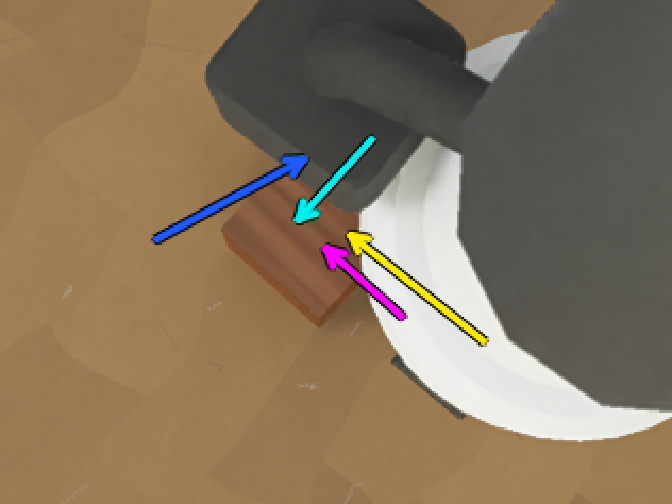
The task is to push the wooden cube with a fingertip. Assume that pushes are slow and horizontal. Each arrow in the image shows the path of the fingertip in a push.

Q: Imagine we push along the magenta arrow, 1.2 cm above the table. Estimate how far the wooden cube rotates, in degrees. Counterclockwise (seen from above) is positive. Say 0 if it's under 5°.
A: 0
